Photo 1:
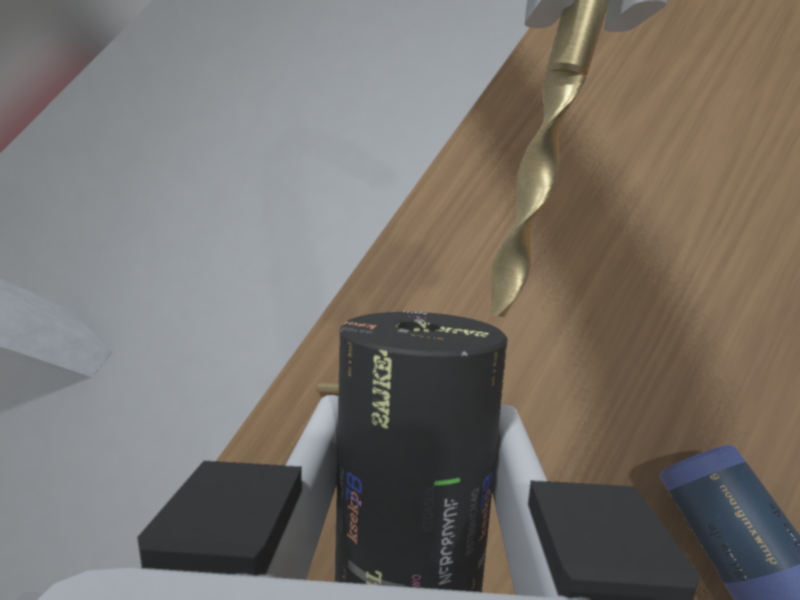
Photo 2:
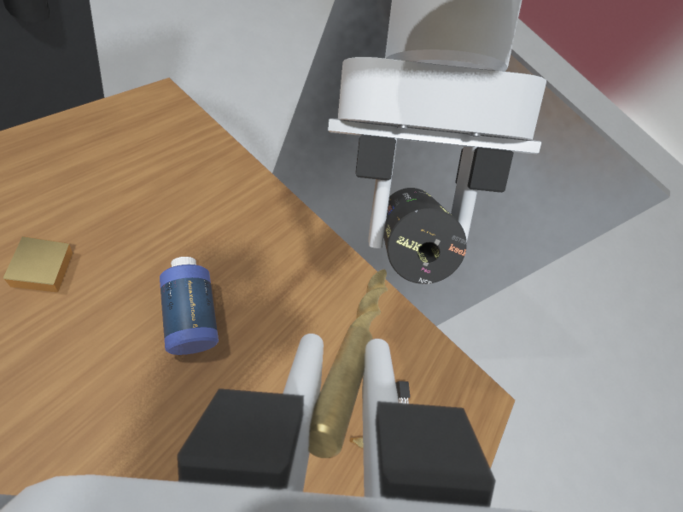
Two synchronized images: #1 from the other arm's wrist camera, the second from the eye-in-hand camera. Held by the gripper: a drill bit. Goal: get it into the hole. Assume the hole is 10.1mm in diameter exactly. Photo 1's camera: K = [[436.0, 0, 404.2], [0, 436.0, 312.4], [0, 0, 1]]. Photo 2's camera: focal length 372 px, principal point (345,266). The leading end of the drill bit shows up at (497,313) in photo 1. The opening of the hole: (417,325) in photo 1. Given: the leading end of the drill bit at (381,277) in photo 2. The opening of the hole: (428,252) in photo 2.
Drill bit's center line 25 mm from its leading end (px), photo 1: (525,215)
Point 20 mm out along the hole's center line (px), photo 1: (423,235)
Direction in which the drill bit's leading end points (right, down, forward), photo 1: [-0.23, 0.95, 0.21]
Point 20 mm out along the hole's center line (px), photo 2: (437,267)
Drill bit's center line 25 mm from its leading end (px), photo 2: (373,298)
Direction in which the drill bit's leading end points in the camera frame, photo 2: [0.21, -0.32, 0.92]
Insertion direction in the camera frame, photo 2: [0.04, -0.34, 0.94]
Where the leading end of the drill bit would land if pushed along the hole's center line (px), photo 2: (381,277)
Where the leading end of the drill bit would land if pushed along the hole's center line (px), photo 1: (497,317)

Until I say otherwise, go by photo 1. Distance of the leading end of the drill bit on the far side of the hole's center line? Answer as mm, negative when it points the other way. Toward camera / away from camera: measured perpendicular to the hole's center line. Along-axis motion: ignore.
16.3

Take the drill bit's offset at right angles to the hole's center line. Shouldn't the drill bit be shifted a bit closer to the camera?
Yes

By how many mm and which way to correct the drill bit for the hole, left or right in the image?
18.7 mm left

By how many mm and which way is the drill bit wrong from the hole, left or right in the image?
18.7 mm right

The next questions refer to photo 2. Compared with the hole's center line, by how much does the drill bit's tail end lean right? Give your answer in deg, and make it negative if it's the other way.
-9

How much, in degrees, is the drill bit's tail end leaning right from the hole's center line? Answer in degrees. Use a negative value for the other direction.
-9

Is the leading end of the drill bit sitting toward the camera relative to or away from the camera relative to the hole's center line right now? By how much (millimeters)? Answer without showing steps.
4.3 mm away

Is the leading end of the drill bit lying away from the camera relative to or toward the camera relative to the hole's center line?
Away
